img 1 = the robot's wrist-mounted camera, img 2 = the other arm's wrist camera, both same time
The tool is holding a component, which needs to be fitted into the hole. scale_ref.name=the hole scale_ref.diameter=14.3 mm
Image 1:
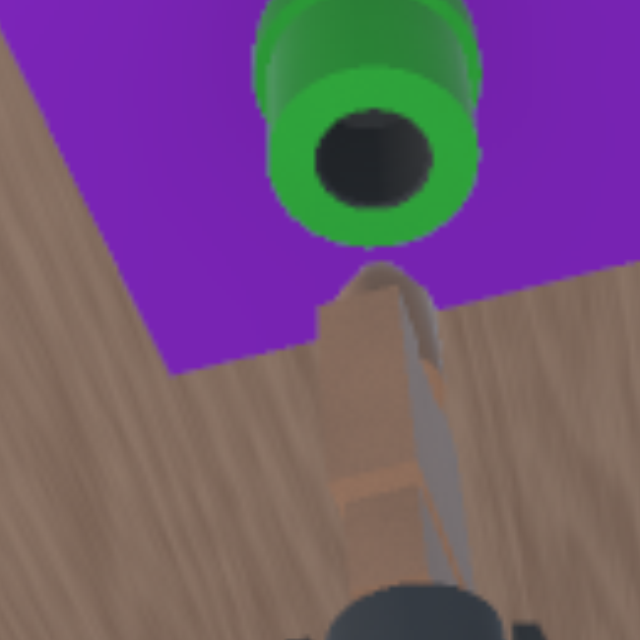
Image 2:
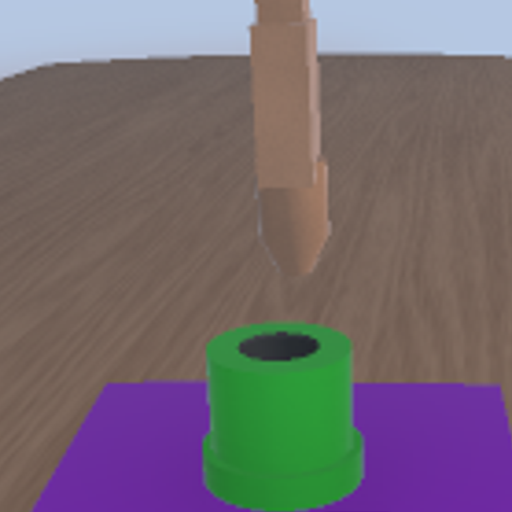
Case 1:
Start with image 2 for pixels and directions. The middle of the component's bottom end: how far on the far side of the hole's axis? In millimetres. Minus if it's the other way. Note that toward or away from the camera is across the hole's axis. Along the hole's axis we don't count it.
10.1
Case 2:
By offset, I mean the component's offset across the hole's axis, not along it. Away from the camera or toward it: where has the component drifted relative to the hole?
Away from it
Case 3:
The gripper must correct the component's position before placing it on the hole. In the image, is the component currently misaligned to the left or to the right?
To the right
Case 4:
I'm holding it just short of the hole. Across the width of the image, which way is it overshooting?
To the right.
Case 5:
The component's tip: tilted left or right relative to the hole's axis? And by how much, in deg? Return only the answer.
Right, 1 degree
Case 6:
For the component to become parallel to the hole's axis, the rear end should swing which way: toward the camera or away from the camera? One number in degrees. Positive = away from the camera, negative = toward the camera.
-2
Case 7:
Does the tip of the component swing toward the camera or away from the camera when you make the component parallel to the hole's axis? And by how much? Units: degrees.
Away, 2 degrees
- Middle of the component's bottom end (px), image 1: x=379, y=281
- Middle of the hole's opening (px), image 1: x=373, y=160
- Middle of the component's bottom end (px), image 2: x=295, y=271
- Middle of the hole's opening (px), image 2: x=278, y=346
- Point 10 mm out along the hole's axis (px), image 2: x=277, y=296
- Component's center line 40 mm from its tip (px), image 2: x=286, y=65
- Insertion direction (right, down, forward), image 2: [0.03, 0.88, 0.48]
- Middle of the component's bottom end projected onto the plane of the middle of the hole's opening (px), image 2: x=297, y=327
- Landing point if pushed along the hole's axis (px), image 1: x=375, y=228
